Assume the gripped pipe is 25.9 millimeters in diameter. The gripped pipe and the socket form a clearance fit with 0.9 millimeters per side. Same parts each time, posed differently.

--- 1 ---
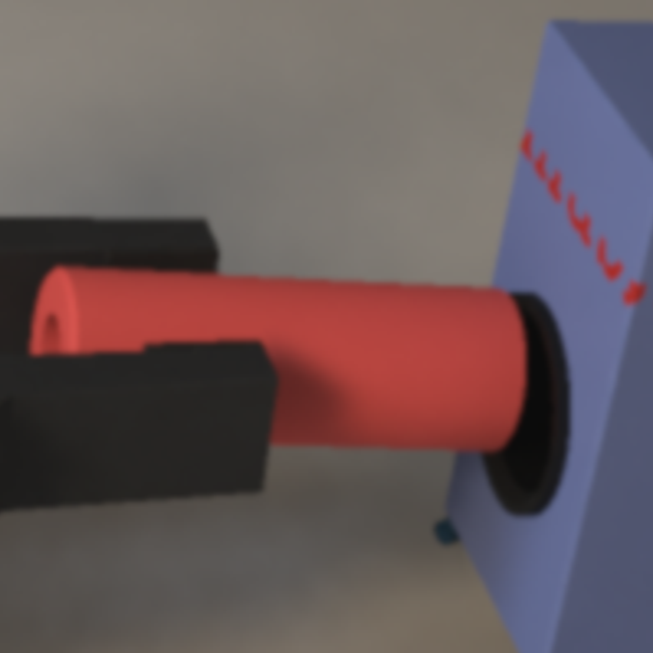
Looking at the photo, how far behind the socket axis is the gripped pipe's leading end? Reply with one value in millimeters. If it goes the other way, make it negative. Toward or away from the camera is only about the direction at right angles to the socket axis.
3.6

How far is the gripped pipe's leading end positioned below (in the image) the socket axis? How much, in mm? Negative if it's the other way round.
-5.5

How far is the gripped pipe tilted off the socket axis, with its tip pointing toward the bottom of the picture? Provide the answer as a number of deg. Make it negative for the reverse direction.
3

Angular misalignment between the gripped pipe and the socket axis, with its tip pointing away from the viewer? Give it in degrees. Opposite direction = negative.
2

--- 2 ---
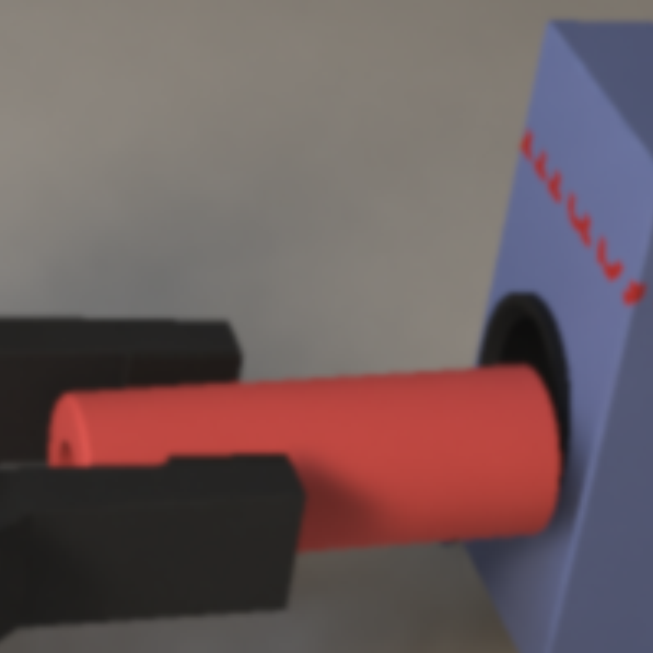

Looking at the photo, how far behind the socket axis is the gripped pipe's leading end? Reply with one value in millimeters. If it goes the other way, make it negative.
-10.6

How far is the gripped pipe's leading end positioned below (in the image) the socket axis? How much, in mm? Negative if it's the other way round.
7.0

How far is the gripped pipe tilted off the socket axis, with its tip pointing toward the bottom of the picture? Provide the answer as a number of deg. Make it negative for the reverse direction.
-3

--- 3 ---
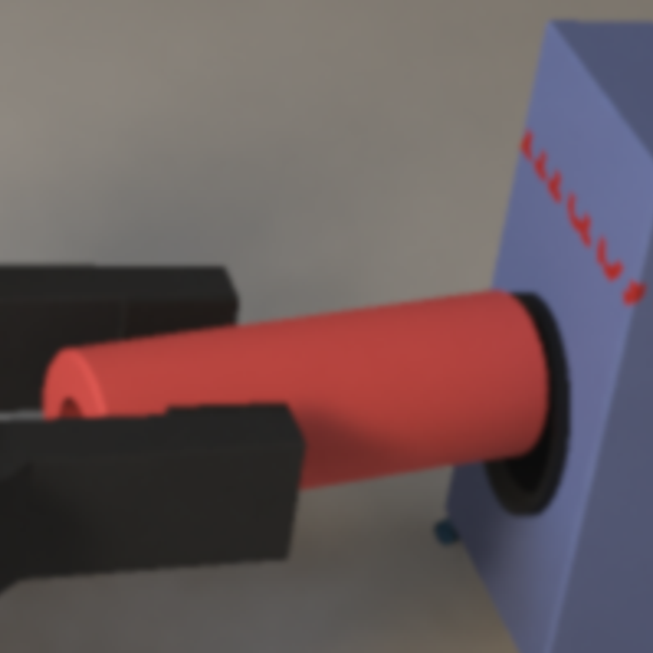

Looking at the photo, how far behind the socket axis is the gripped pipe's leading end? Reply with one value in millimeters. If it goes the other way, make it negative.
-3.7

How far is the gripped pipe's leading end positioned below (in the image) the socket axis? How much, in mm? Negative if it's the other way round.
-5.1

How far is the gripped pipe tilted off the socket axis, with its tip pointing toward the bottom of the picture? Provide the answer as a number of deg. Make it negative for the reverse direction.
-7

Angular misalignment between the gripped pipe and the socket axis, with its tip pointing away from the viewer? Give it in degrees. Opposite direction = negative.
8

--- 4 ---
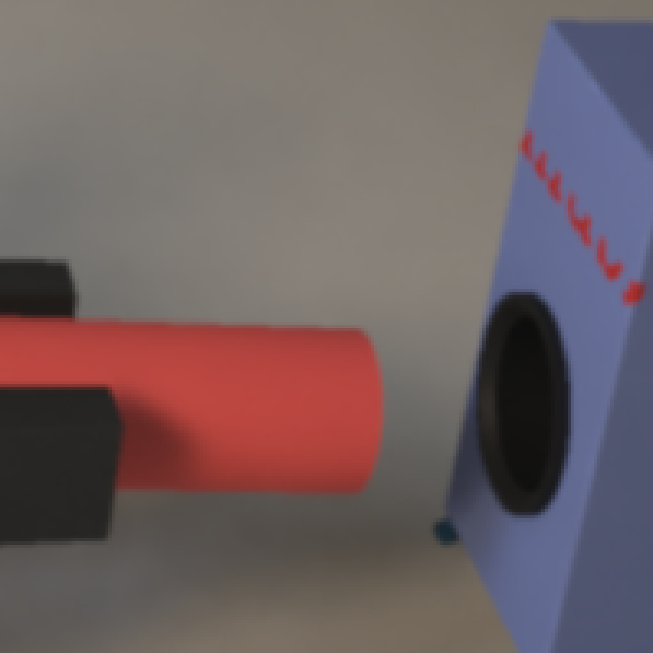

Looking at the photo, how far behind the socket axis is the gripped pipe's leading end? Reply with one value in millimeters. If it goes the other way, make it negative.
5.8

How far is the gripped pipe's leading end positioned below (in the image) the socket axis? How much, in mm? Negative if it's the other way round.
0.7

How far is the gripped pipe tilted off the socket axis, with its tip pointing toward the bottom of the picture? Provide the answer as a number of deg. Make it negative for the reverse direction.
2

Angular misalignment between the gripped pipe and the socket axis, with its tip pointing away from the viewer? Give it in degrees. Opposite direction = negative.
1
